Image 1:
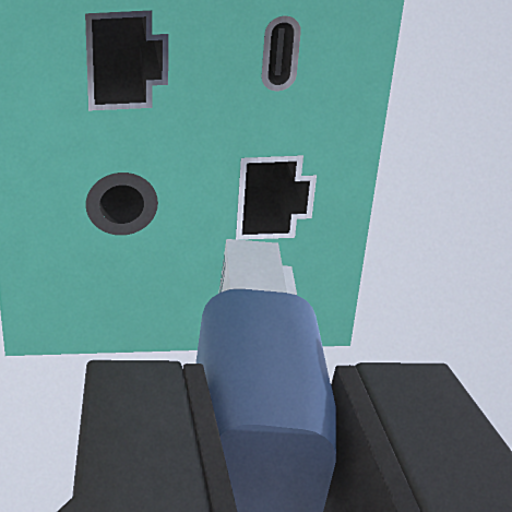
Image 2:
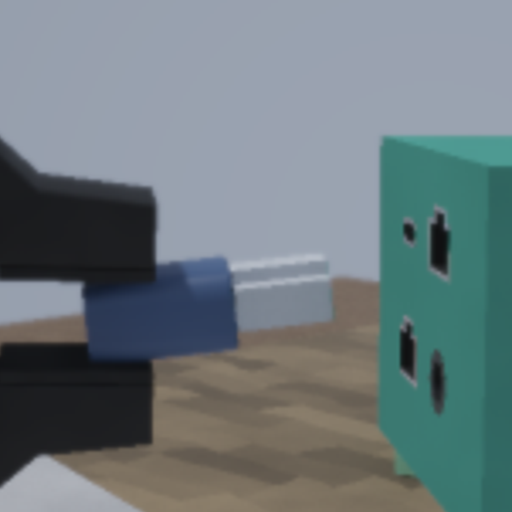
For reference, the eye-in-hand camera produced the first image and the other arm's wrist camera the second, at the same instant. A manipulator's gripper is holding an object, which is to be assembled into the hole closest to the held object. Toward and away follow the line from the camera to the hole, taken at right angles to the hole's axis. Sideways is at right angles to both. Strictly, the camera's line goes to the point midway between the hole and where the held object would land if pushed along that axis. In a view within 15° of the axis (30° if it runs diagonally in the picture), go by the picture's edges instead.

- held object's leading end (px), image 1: (246, 277)
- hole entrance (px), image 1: (268, 198)
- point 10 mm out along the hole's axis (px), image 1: (281, 233)
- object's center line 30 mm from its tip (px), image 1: (262, 429)
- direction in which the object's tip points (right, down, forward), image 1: [0.13, -0.51, 0.85]
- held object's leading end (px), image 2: (327, 290)
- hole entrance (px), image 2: (439, 248)
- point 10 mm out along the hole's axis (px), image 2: (377, 249)
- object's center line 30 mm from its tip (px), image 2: (136, 313)
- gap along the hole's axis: 18.2 mm
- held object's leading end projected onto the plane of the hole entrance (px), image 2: (441, 288)
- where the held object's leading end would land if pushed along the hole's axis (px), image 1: (226, 209)
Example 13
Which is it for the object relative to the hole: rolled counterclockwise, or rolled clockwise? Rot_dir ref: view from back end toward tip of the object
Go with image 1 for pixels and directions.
clockwise
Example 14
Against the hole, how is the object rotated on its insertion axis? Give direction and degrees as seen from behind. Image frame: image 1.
Clockwise 4°
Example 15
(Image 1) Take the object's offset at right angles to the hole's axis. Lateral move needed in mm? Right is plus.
6.3 mm
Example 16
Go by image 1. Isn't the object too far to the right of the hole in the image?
No
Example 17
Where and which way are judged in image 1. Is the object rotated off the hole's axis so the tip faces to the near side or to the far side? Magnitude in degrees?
far side, 4°
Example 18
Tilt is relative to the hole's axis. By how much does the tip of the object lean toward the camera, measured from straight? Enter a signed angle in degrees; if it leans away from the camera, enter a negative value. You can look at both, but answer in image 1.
-4°
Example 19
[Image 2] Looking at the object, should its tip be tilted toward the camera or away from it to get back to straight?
away
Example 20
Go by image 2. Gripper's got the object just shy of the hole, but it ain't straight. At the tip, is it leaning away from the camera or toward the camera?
Toward
